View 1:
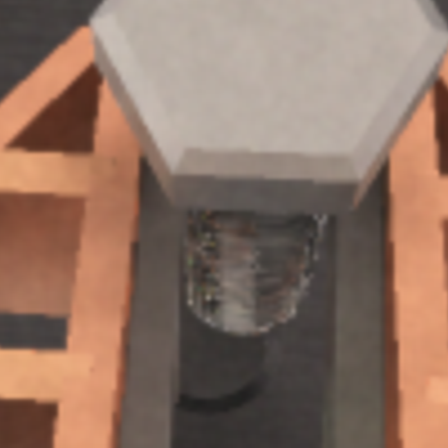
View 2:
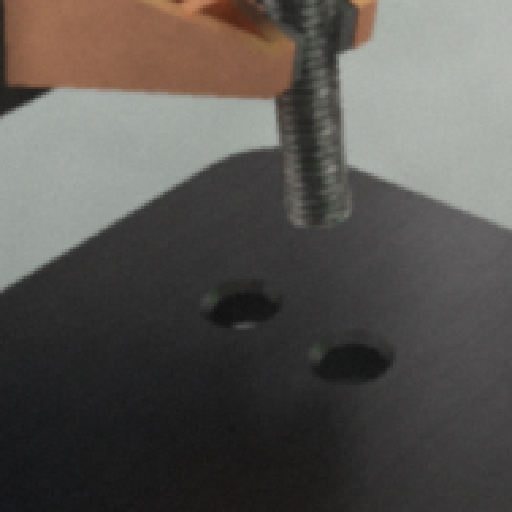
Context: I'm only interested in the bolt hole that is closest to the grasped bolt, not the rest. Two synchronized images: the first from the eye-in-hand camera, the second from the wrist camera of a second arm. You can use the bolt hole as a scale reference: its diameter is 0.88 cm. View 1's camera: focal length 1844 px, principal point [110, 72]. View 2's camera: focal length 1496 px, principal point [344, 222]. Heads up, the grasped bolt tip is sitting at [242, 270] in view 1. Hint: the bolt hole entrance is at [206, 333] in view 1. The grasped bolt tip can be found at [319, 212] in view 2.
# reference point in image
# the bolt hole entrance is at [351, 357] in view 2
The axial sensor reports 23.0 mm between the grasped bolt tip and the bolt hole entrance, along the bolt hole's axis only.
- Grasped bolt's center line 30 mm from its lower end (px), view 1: [262, 97]
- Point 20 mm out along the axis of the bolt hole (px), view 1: [209, 261]
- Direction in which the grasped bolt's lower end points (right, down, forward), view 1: [0.04, 0.35, 0.93]
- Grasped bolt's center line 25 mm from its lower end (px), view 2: [300, 26]
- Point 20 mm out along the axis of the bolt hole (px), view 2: [339, 229]
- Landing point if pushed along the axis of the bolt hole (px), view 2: [333, 361]
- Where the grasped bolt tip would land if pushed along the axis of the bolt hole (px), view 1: [233, 352]
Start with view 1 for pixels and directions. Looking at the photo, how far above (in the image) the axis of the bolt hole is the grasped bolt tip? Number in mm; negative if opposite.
-1.4
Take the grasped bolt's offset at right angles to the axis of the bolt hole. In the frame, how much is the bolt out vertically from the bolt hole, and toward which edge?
1.4 mm, toward the bottom edge
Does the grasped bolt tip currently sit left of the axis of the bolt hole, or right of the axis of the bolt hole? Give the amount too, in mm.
Right, 1.9 mm
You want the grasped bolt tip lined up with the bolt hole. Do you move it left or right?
Left
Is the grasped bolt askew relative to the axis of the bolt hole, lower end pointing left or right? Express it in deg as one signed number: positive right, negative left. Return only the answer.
0
